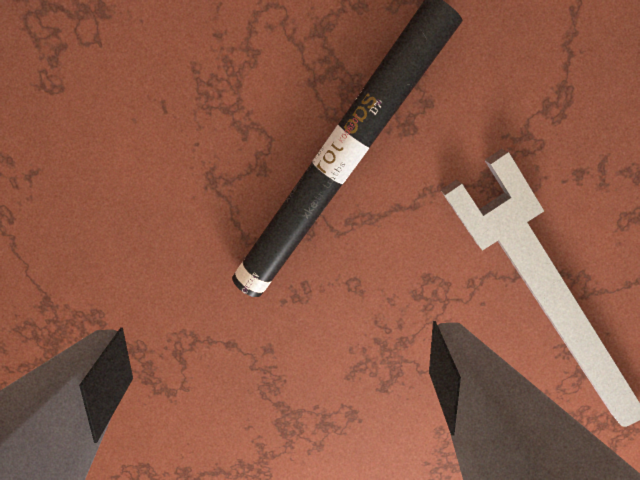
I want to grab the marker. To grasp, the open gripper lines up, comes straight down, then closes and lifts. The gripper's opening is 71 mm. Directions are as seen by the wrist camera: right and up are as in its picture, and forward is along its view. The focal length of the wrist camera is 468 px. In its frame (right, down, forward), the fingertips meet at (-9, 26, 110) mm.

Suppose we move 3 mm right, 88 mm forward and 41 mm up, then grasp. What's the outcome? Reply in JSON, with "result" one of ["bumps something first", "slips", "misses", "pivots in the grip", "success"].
{"result": "slips"}

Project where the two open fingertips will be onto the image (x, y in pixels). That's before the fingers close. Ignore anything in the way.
(220, 205) and (388, 201)

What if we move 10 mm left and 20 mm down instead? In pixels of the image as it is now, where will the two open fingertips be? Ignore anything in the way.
(86, 437) and (388, 431)

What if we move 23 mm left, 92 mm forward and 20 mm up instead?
(163, 254) and (327, 251)

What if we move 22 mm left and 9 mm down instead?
(36, 391) and (338, 385)

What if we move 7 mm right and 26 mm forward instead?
(190, 331) and (434, 326)

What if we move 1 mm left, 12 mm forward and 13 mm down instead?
(143, 392) and (415, 387)

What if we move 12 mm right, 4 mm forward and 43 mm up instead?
(185, 172) and (475, 166)

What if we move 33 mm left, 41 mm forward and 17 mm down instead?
(78, 374) and (298, 370)
